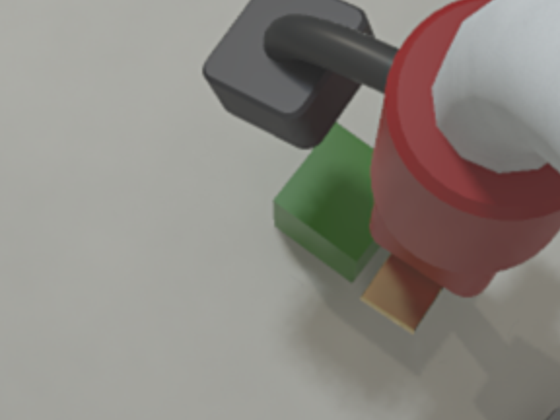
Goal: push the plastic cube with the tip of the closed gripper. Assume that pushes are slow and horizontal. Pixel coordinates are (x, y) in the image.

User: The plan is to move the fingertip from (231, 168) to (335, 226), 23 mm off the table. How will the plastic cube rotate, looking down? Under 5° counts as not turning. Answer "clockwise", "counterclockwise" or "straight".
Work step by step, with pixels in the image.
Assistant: In the image, it goes mostly right.
The center of mass is at (343, 204).
The push's line passes below the center of mass.
Pushing right, below the center of mass, turns it counterclockwise.
Answer: counterclockwise
